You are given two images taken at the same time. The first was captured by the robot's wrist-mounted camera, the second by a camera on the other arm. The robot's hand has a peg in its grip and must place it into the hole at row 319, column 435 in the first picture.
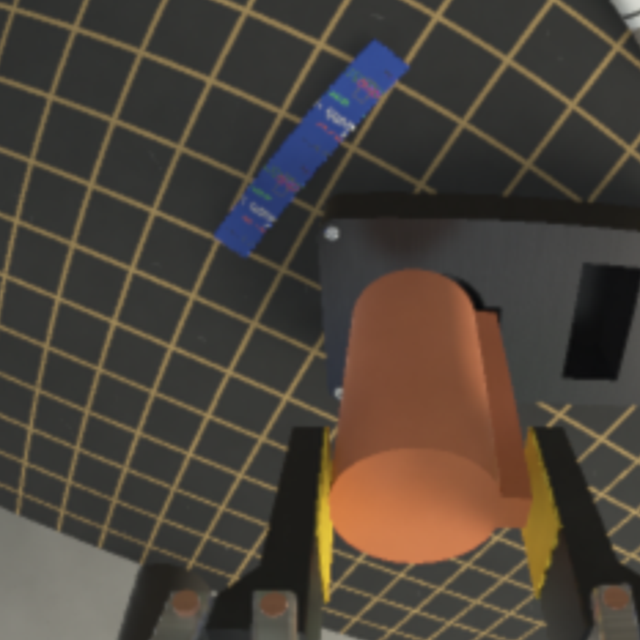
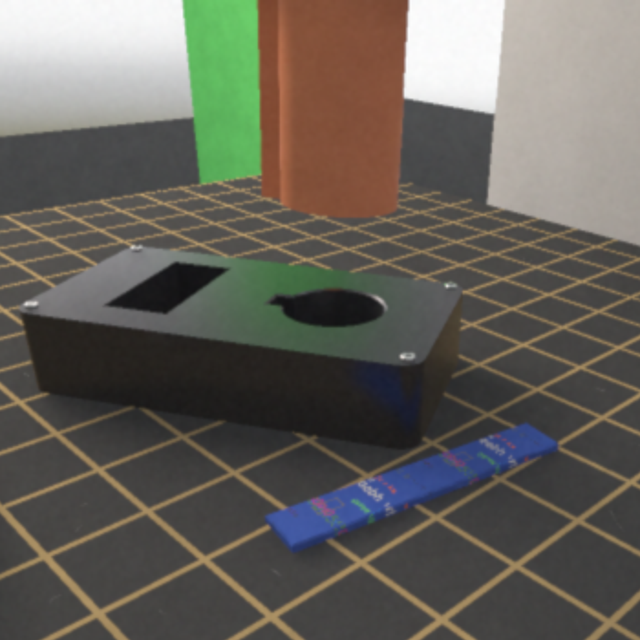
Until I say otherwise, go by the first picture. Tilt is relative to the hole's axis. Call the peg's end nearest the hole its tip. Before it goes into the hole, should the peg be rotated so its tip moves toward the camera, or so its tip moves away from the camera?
It should be rotated so its tip moves away from the camera.
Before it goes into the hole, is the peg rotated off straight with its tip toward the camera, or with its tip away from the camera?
It's rotated with its tip toward the camera.
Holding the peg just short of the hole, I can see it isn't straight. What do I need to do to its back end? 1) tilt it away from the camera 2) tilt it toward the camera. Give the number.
2
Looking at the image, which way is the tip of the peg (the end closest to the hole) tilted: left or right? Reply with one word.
right
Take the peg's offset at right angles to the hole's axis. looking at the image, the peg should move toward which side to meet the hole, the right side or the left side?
the right side
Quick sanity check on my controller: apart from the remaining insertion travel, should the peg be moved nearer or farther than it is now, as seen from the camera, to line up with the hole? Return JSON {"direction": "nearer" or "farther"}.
{"direction": "farther"}
